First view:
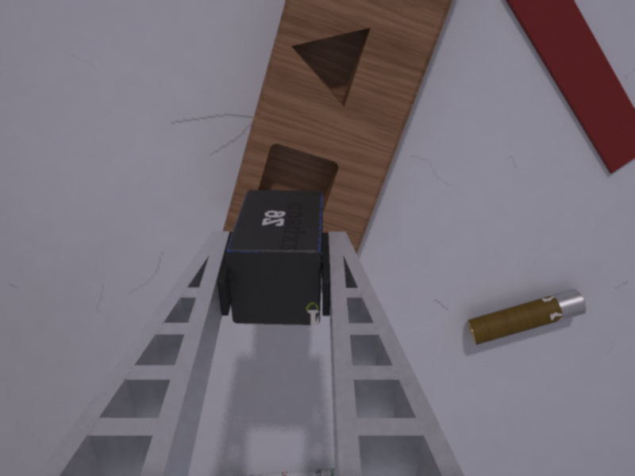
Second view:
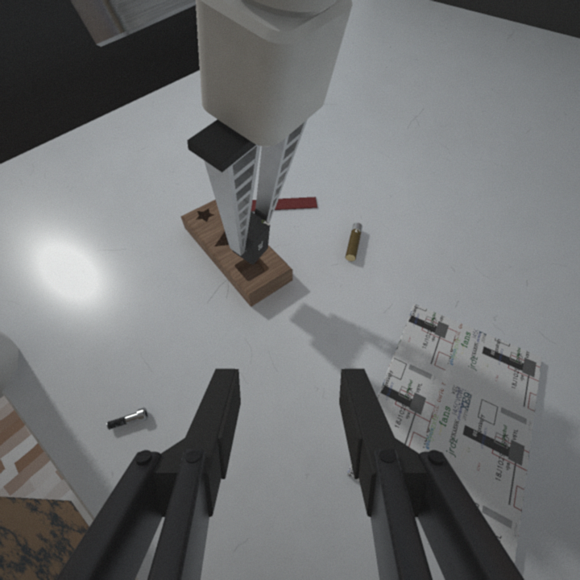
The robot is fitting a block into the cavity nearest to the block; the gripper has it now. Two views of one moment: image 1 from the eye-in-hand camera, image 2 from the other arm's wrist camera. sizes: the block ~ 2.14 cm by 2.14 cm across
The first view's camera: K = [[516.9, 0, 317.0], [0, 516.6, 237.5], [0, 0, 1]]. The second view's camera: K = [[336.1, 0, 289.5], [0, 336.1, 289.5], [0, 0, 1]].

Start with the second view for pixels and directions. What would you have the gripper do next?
Swing the block's back end 5.0 degrees to the left and 7.7 degrees further from the camera, pivoting on its tip. Twist it 17.5 degrees clockwise, as seen from its back end. Shift the block 1 mm to the left and 4 mm further from the camera. Then push it straight in.
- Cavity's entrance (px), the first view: (295, 185)
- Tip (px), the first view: (285, 223)
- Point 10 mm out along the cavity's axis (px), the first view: (294, 194)
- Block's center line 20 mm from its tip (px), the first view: (279, 261)
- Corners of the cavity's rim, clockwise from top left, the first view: (271, 141), (340, 163), (318, 227), (252, 207)
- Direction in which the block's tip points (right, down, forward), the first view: [0.03, -0.50, 0.87]
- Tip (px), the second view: (250, 249)
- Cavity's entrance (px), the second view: (251, 267)
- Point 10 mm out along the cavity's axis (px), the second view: (250, 260)
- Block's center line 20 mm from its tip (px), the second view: (250, 235)
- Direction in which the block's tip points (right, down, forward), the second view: [-0.11, 0.45, 0.89]
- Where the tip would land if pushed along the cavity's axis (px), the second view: (253, 270)
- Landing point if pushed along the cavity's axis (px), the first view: (289, 195)
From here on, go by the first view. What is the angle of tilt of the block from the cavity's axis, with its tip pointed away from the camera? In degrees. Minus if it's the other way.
-9.1
